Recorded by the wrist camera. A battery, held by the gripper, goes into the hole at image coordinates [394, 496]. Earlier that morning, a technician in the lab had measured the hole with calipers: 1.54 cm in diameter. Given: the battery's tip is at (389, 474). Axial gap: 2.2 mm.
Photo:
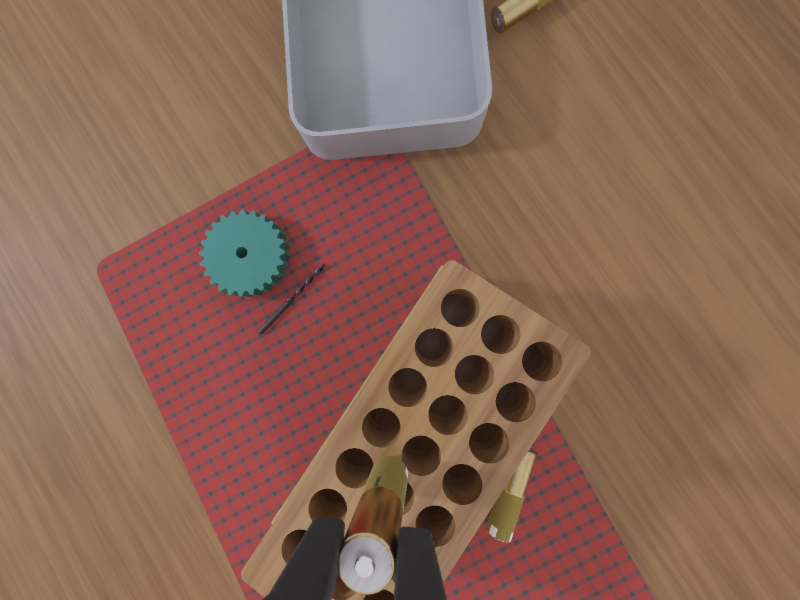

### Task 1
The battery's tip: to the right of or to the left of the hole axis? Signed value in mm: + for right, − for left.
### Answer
-3.1
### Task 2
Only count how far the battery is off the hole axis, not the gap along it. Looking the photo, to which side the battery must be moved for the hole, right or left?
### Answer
Right
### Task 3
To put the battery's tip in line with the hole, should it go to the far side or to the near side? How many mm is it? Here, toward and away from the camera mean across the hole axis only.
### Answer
Far side, 8.9 mm
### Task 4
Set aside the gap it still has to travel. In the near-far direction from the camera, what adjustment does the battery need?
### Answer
Move it farther from the camera.
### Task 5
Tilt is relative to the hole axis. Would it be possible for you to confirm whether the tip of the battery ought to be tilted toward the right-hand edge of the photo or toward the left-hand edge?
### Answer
It ought to be tilted toward the left-hand edge.
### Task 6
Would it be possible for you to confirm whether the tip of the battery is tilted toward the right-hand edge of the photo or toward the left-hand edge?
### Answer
It is tilted toward the right-hand edge.
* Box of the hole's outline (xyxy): [374, 476, 414, 517]
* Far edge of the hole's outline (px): (391, 516)
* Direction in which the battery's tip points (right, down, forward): [0.09, 0.07, 0.99]
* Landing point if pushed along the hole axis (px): (390, 472)
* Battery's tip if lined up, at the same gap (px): (394, 499)
